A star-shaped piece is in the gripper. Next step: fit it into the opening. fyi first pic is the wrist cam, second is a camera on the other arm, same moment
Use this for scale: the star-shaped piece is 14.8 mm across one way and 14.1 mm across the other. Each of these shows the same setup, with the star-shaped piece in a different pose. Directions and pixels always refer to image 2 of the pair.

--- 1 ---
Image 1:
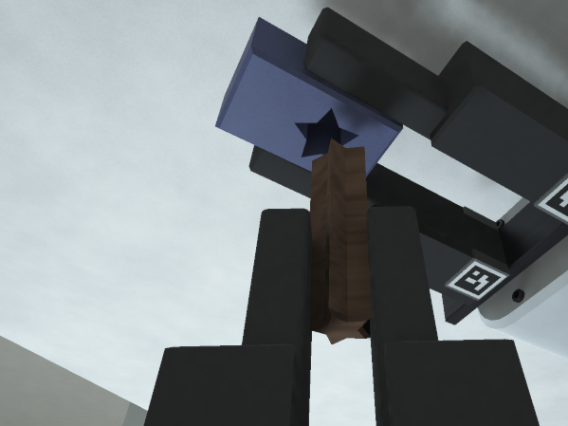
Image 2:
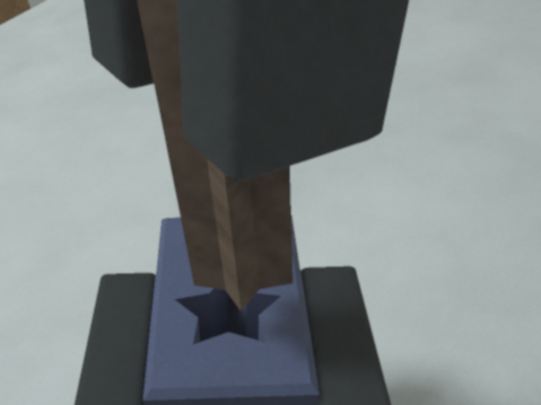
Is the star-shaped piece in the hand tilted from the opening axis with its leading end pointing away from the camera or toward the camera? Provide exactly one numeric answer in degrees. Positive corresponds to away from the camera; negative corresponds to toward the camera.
+3
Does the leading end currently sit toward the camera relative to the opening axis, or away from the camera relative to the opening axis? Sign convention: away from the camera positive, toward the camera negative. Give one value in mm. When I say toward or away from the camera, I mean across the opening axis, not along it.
-3.7
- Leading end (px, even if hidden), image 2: [244, 277]

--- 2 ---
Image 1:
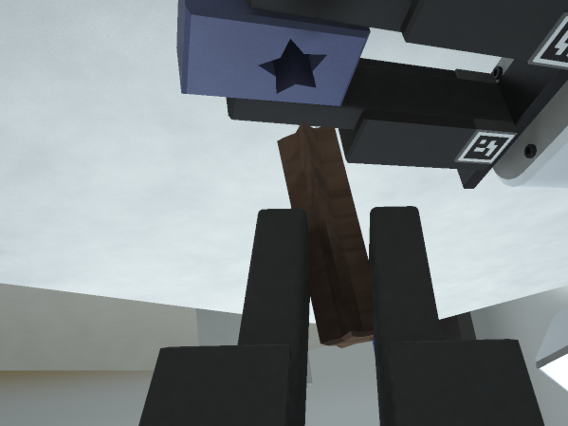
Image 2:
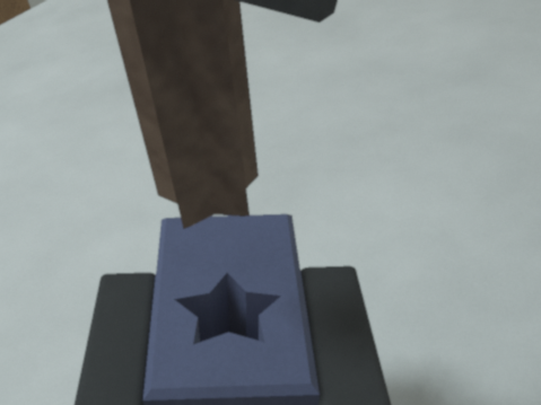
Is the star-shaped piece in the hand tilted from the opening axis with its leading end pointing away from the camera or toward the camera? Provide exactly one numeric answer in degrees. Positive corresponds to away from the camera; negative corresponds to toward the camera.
+3
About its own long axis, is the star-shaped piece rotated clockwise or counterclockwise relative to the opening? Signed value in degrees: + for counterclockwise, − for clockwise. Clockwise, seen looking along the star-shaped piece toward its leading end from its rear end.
+8
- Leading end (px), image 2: [211, 200]

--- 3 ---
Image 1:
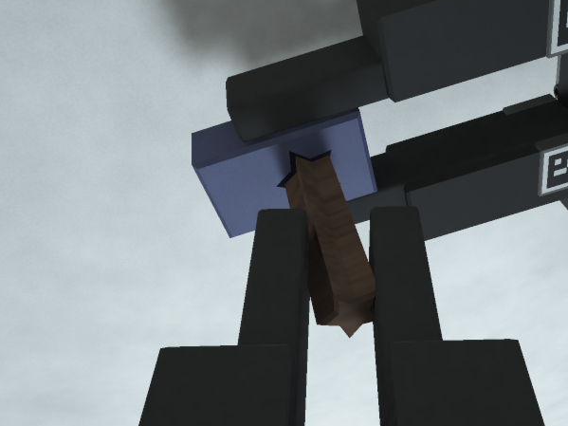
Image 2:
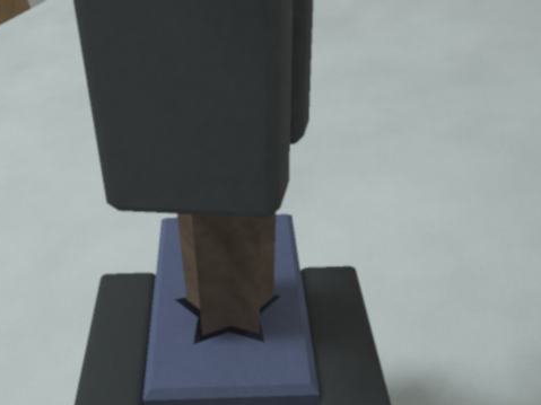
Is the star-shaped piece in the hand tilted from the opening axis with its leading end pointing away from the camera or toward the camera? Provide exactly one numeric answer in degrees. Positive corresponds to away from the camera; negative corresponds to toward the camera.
0
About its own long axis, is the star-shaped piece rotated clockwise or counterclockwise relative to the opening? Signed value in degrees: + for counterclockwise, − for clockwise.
0
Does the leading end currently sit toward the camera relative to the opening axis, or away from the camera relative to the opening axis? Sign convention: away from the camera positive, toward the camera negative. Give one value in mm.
-0.6
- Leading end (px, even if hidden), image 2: [230, 311]

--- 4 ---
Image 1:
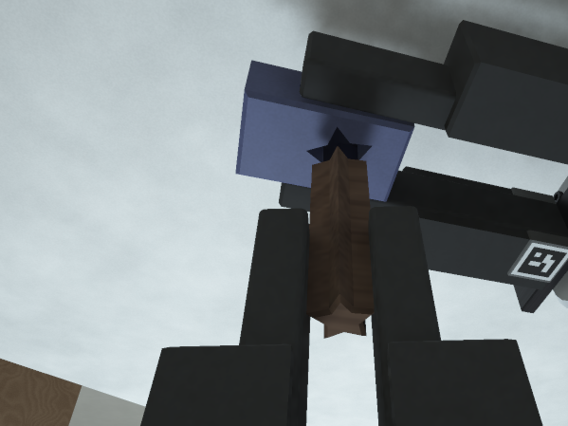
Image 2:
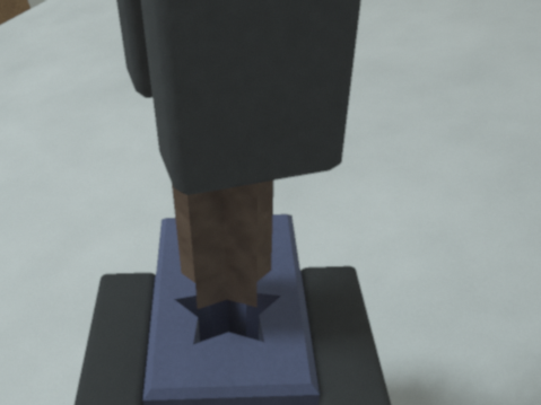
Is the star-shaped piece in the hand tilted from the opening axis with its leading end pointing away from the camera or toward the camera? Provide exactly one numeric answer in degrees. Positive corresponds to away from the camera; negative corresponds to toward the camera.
0
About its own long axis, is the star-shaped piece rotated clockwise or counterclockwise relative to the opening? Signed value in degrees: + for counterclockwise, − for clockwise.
0
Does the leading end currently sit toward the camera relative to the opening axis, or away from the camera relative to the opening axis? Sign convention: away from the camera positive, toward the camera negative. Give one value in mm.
+0.1
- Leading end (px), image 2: [226, 285]

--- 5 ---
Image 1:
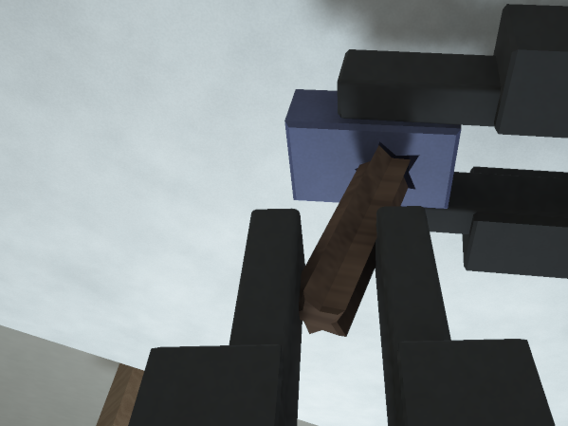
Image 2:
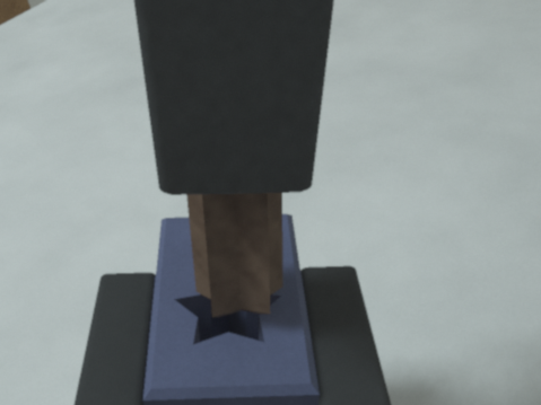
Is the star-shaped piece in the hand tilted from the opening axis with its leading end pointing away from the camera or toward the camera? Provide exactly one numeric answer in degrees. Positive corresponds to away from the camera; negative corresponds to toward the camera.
-13
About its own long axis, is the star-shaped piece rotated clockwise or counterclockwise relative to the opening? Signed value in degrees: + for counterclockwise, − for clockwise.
0
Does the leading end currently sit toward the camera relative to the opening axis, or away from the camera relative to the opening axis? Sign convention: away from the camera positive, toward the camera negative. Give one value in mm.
+0.5
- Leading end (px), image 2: [240, 300]

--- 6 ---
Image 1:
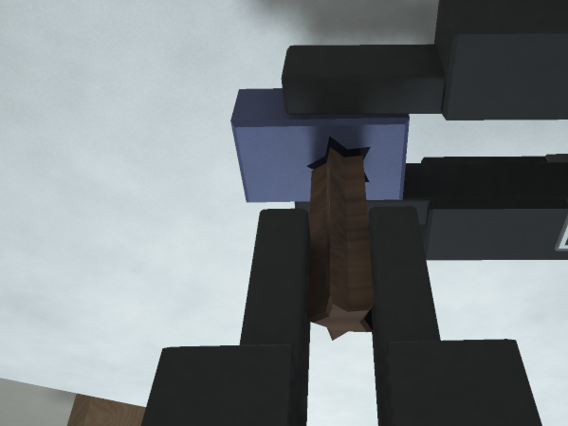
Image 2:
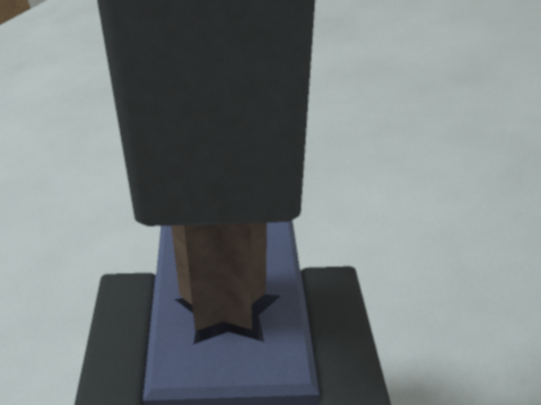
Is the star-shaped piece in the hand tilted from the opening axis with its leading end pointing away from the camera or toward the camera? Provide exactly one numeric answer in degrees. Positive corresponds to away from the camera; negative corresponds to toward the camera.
0
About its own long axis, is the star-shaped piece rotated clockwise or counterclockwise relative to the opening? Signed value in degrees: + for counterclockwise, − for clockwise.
0
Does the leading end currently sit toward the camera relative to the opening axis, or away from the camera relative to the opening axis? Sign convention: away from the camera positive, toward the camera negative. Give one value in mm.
+0.5
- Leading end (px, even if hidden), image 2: [222, 307]
